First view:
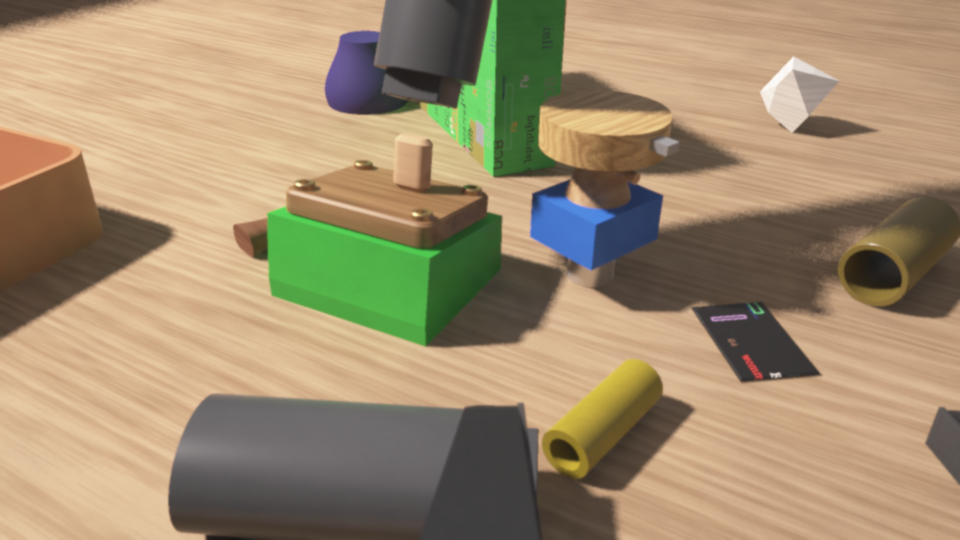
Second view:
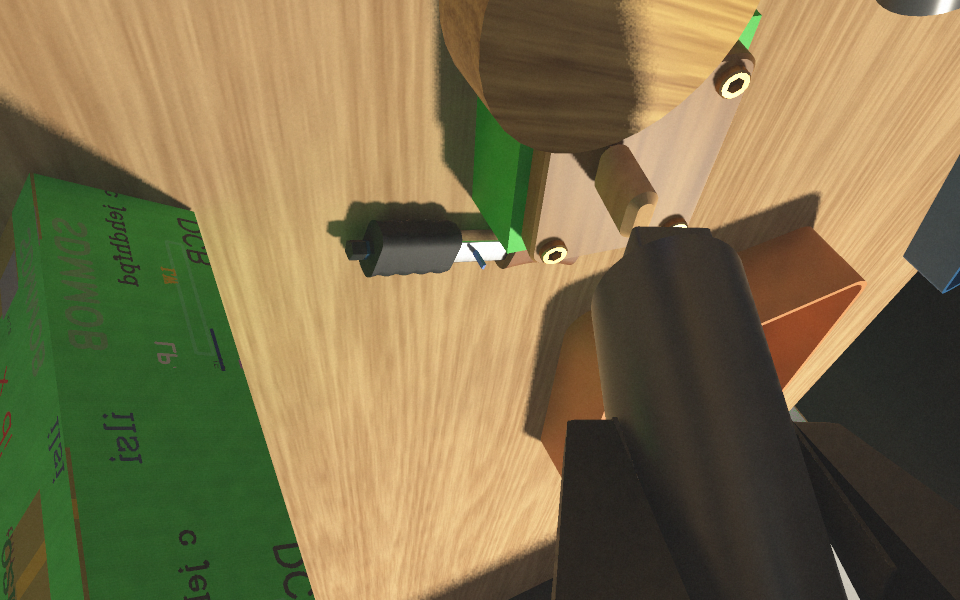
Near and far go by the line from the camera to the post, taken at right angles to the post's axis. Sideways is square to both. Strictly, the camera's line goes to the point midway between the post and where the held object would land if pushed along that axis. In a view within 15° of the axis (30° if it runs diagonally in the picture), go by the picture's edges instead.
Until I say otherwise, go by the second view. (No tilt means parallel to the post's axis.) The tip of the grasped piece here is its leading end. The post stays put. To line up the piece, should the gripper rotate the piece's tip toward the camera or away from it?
Rotate the tip 8° toward the camera.

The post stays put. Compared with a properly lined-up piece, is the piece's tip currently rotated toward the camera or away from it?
The tip is rotated 8° away from the camera.

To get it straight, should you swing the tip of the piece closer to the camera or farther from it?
closer

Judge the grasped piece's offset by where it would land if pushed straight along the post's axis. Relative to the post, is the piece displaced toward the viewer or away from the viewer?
Toward the viewer

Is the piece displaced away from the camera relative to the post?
No

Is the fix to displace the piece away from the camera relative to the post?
Yes

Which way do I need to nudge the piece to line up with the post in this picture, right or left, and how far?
Right, 1 mm

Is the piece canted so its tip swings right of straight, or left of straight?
Right
